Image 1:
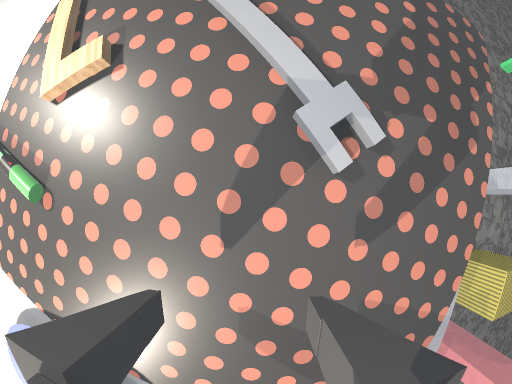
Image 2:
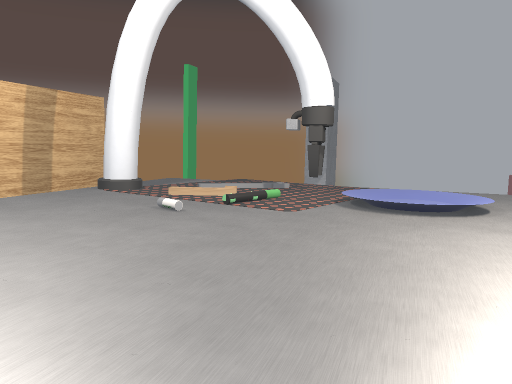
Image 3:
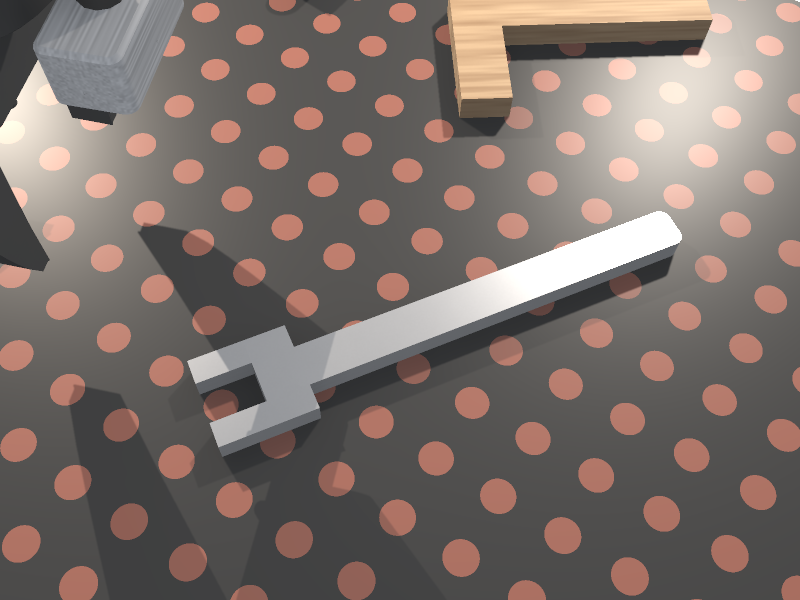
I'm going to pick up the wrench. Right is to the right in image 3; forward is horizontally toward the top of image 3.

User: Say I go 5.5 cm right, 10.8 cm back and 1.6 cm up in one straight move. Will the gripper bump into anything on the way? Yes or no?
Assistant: No
